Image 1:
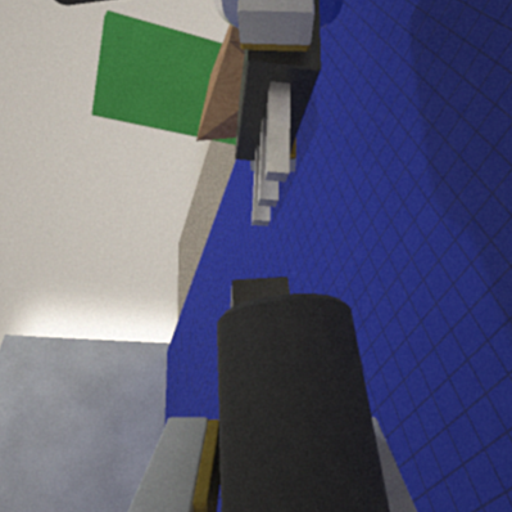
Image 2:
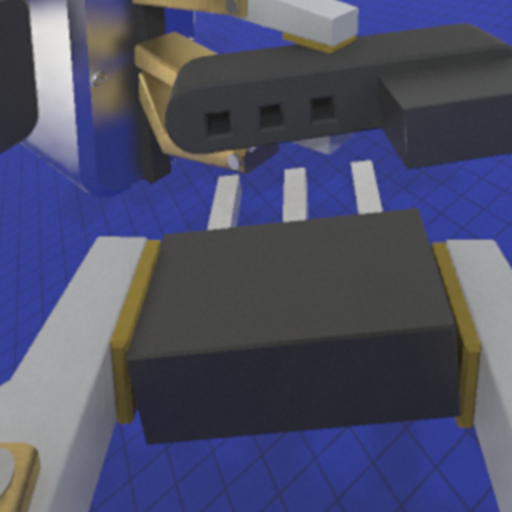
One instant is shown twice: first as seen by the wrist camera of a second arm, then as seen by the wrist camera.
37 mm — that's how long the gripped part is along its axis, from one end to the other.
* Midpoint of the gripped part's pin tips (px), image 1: (267, 202)
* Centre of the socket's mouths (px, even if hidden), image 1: (281, 339)
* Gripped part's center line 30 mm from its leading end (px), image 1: (272, 77)
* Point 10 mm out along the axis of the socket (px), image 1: (274, 277)
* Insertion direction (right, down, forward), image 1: [0.10, 0.84, -0.53]
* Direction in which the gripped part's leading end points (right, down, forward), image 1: [-0.03, 0.90, -0.43]
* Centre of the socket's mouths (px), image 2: (271, 117)
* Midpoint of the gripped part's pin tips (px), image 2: (296, 177)
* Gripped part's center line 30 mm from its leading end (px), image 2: (295, 331)
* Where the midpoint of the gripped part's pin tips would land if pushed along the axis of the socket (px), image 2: (282, 117)
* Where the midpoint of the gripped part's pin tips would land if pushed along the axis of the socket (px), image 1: (281, 342)
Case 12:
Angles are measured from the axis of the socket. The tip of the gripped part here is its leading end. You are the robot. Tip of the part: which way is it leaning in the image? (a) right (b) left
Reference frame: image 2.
a
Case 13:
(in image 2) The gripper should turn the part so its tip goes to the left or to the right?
So the tip goes to the left.
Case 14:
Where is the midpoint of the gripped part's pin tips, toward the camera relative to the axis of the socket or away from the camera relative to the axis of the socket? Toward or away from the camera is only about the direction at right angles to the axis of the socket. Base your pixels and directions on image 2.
Away
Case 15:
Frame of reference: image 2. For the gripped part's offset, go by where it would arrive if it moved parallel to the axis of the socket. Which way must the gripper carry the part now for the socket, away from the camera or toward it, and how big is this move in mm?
Toward the camera, 0.6 mm.
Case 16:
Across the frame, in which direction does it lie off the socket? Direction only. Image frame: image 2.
right
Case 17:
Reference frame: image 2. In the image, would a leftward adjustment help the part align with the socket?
Yes
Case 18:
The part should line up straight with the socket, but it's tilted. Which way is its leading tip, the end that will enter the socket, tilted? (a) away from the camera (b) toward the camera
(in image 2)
b
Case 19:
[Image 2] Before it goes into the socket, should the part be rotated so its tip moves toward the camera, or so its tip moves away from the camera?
It should be rotated so its tip moves away from the camera.
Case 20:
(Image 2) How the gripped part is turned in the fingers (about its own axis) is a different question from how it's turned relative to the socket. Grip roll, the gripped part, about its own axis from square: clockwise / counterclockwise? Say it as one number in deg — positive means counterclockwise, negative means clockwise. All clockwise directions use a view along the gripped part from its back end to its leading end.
7
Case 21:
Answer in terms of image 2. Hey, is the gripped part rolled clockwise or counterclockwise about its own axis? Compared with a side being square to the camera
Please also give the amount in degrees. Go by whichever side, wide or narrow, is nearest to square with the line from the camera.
Counterclockwise, 7°
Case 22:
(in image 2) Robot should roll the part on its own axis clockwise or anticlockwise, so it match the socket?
clockwise
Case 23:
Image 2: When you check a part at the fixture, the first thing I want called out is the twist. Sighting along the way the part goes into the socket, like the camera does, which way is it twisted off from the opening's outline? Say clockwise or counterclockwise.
counterclockwise
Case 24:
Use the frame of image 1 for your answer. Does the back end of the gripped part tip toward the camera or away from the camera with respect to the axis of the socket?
Toward
